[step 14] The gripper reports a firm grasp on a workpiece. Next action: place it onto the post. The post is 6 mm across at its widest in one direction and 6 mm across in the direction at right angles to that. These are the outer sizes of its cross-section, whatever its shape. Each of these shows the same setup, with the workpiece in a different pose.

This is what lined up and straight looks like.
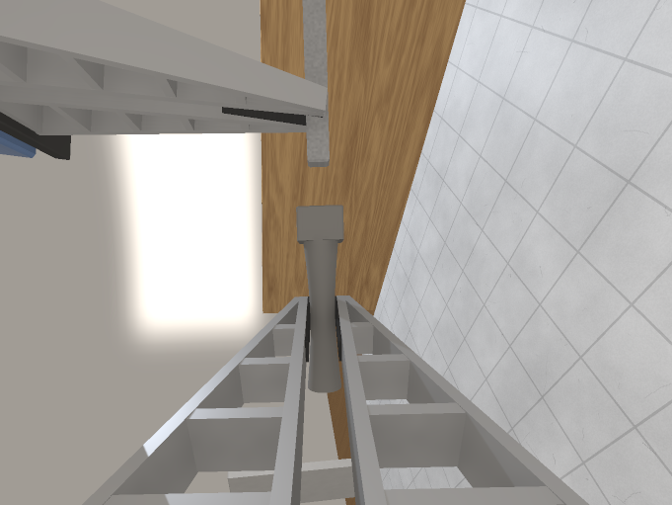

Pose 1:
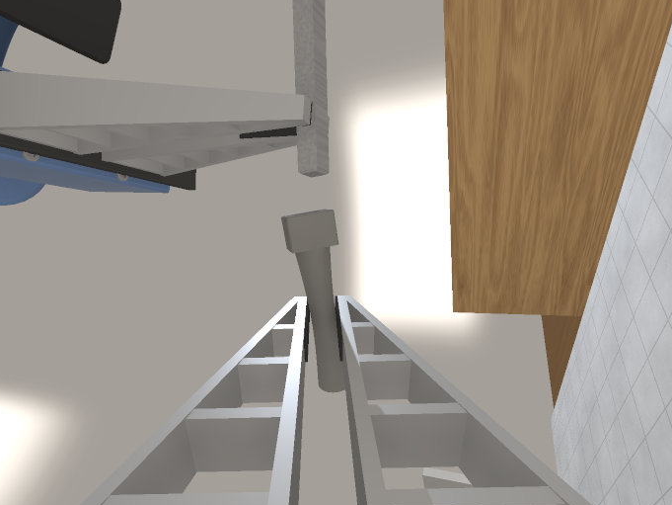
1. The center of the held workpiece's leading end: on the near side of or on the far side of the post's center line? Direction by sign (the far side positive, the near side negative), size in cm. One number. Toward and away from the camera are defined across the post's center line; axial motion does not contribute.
-0.06

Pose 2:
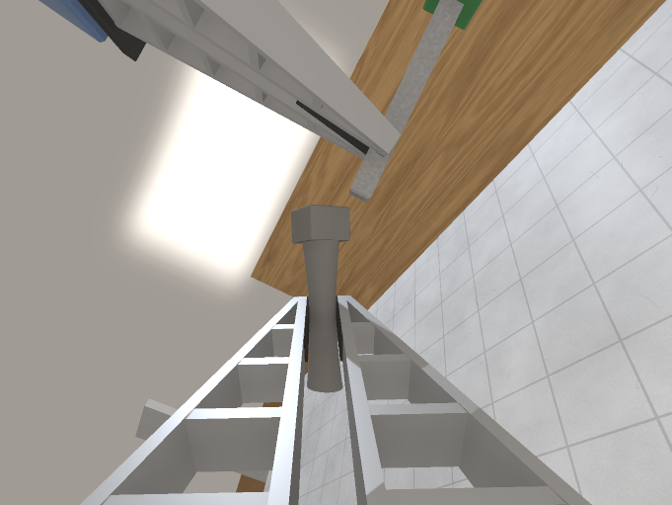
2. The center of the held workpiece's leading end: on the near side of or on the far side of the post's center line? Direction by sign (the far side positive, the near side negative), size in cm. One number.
0.14

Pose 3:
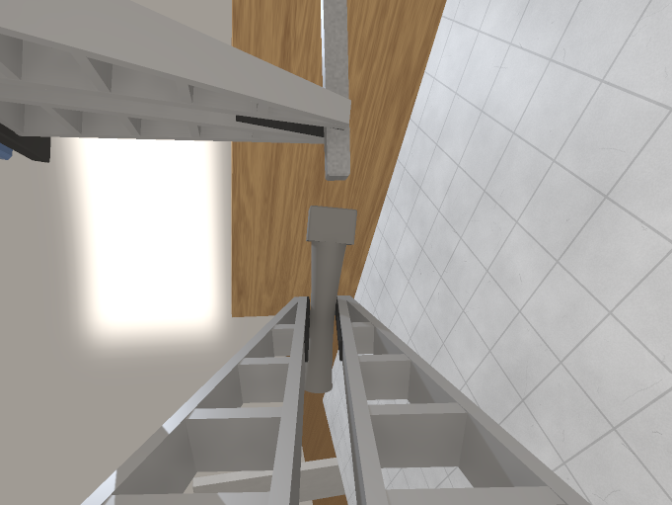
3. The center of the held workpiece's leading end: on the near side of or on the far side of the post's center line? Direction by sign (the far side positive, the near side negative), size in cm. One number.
0.26

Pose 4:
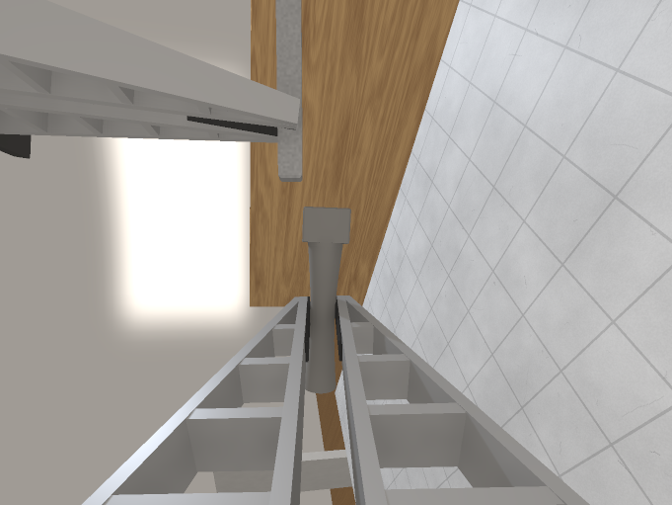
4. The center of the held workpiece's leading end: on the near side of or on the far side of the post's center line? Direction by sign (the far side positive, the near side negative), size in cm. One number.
0.52

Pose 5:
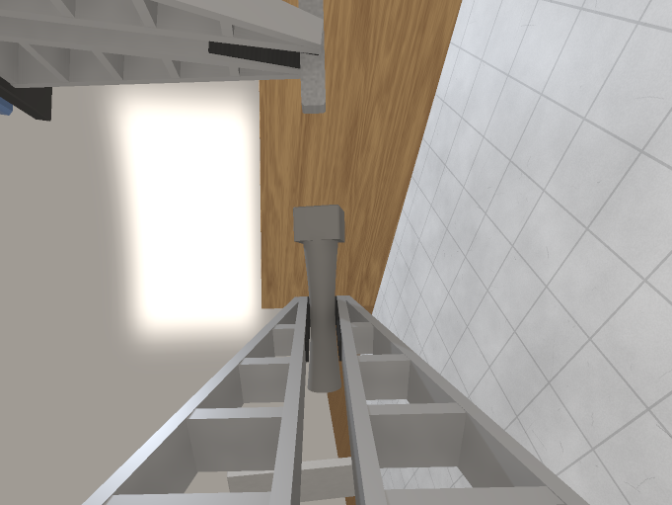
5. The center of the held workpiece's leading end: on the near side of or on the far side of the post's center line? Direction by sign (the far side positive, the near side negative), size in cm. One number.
0.77
